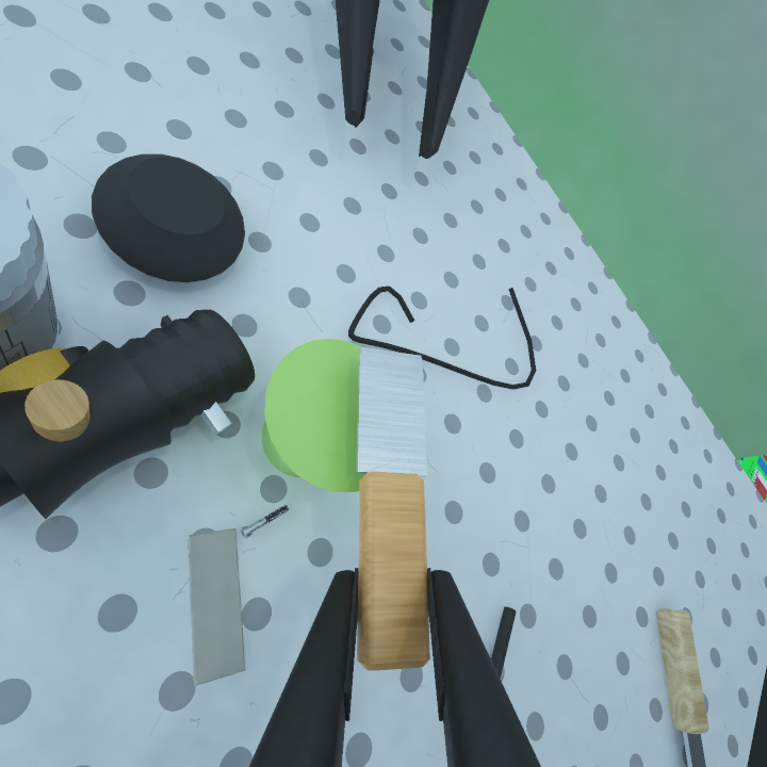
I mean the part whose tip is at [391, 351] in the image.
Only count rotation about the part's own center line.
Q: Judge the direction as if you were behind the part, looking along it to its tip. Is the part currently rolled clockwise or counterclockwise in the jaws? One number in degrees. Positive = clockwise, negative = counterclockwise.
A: 19
